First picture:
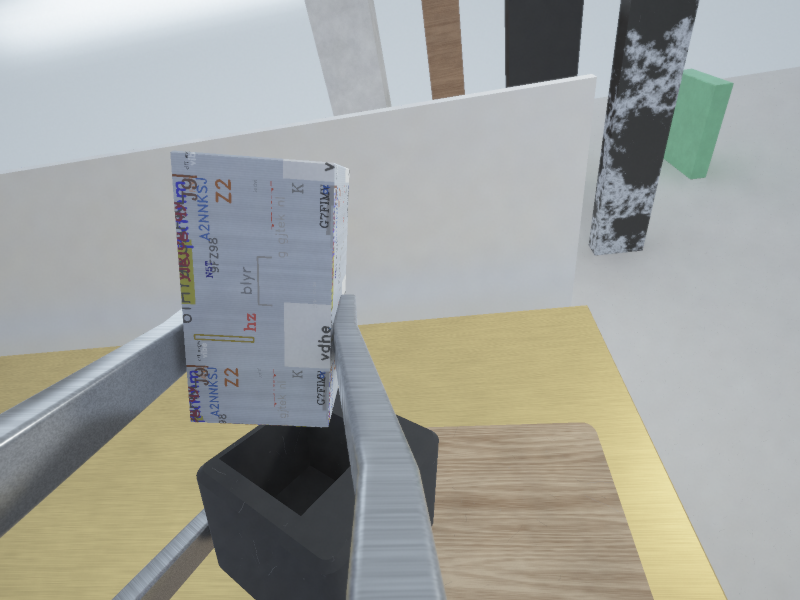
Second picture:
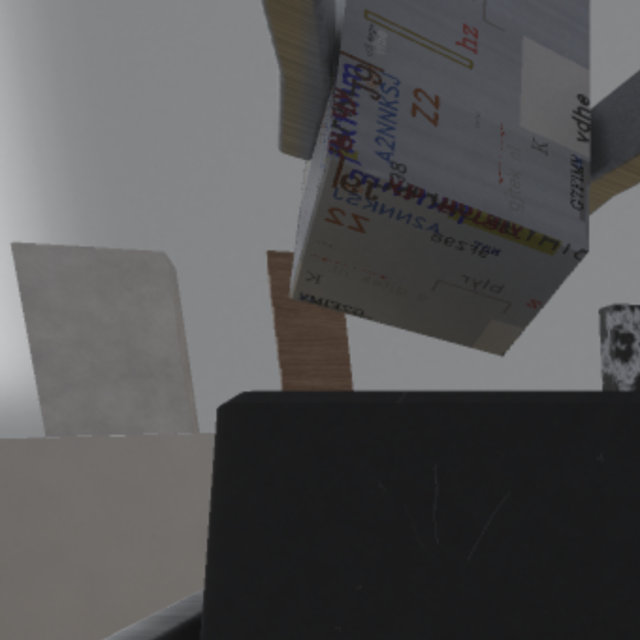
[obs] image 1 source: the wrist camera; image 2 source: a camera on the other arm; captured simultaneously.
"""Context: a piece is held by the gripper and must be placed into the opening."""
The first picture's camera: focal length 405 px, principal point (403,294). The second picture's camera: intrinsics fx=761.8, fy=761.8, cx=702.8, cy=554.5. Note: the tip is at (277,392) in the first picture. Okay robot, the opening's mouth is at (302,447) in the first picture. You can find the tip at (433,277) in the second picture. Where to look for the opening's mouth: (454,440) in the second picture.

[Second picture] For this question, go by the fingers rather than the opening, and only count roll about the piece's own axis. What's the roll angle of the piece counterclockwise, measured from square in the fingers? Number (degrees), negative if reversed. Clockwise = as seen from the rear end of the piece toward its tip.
0

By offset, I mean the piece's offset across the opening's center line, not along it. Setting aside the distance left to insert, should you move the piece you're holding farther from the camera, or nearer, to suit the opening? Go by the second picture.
Farther

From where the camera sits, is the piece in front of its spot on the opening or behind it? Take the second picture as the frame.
in front

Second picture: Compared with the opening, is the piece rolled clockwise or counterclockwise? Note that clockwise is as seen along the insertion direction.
counterclockwise

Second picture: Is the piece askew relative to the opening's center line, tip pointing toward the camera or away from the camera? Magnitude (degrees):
toward, 9°

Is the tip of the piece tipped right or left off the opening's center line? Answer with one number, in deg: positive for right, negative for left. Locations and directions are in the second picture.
-1

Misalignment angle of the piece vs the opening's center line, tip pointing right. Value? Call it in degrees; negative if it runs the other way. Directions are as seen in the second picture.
-1
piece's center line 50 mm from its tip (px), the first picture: (276,242)
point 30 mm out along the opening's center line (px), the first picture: (294,379)
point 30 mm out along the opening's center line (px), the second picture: (460,275)
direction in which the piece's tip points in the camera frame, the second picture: [0.03, 0.96, -0.26]
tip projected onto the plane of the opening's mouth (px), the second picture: (427,432)
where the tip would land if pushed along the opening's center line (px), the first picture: (285,453)

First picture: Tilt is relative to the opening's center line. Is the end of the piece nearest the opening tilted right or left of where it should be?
left

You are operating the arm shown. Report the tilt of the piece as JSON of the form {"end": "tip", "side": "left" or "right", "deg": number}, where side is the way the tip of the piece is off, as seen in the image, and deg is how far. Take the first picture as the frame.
{"end": "tip", "side": "left", "deg": 6}

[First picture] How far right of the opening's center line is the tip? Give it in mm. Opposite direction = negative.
-5.9

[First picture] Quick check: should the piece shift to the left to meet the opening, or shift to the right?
It should shift to the right.
